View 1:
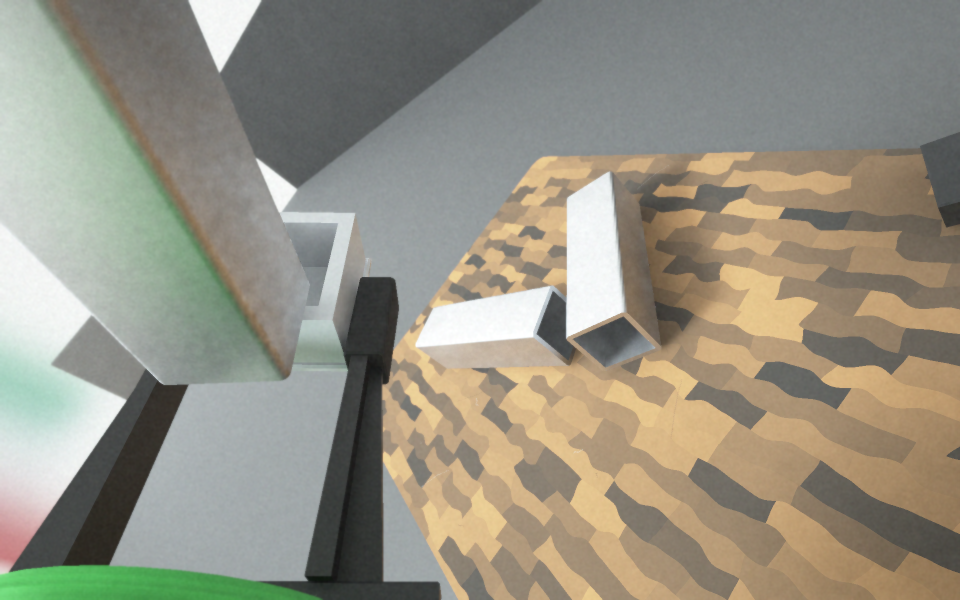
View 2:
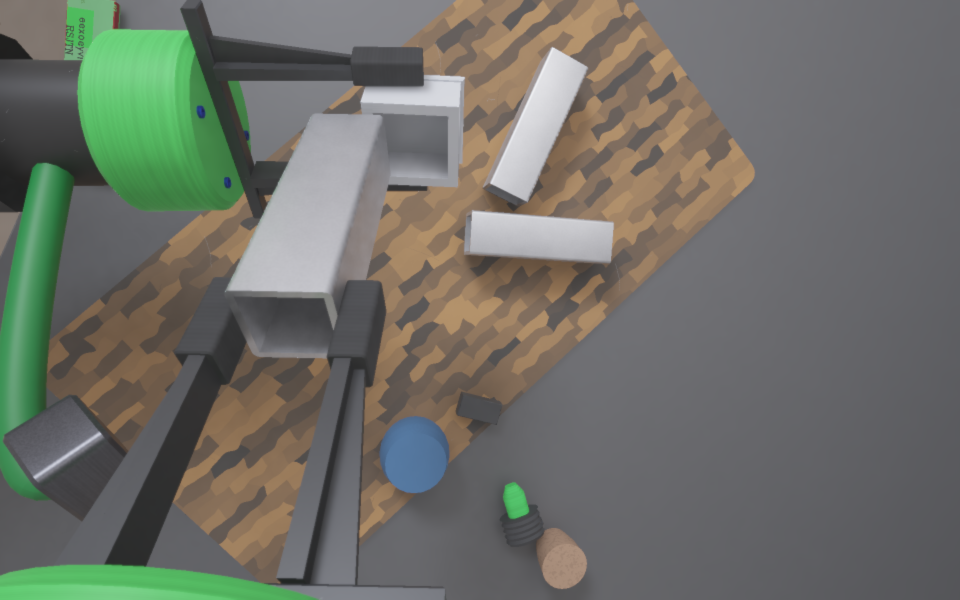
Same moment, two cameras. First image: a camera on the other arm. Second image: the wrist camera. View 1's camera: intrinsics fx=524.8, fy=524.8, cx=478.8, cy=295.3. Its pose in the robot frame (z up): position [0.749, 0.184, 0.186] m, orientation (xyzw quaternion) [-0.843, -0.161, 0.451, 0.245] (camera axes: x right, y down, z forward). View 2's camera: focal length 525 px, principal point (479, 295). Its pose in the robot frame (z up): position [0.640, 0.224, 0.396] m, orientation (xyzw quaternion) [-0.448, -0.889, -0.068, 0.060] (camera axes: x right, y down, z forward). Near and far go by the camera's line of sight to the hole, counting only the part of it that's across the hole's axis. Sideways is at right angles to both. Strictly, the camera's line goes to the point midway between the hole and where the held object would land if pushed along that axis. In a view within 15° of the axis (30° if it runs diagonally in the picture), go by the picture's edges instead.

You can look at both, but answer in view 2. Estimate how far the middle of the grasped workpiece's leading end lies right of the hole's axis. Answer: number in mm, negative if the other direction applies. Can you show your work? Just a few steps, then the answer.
Tip at (352, 147), hole at (412, 147)
Gap along the axis ≈ 3.3 mm
Pushed straight in, it lands at (353, 142)
Its miss has a component of 58.2 px left
Scale that way ≈ 2.37 px/mm
Offset = 58.2 / 2.37 = 24.6 mm
=> -24.6

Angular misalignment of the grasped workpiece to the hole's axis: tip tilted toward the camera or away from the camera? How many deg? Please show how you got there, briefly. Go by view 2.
If it were straight, the grasped workpiece would be seen about 35° from end-on
It's seen about 33° from end-on
Its rear end leans 35 - 33 = 2° toward the camera, so its tip points away from the camera
=> away, 2°

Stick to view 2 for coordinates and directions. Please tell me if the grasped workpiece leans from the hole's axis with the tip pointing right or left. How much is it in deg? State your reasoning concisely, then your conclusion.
Tip at (352, 147)
50 mm back along its center line: (327, 219)
If it were straight, that would be at (329, 223)
The difference has a component of 2.3 px left
At about 2.87 px/mm, that's 2.3 / 2.87 = 0.8 mm
Its rear end leans asin(0.8 / 50) = 1° that way, so its tip points right
=> right, 1°
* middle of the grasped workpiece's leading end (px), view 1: (239, 328)
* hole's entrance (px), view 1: (272, 261)
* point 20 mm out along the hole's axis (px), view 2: (407, 174)
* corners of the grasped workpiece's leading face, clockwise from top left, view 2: (309, 113), (383, 114), (391, 177), (324, 176)
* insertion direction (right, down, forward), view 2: [0.01, -0.74, 0.67]
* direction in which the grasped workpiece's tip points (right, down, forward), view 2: [0.01, -0.72, 0.69]
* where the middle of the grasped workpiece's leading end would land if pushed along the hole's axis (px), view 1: (244, 336)
